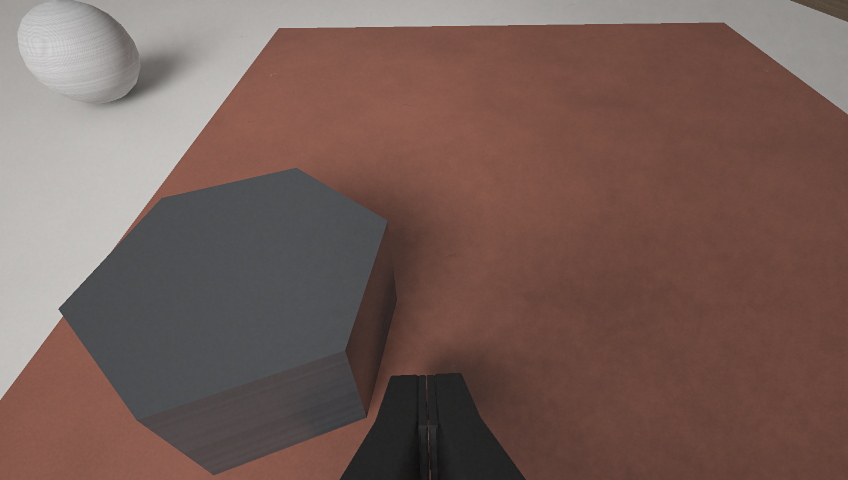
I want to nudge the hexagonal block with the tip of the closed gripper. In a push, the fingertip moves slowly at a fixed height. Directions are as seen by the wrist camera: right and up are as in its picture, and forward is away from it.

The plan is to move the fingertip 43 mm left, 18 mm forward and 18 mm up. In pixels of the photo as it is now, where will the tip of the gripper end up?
[282, 325]

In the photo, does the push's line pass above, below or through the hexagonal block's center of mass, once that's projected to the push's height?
Through it

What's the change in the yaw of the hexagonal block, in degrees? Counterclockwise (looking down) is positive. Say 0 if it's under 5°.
0
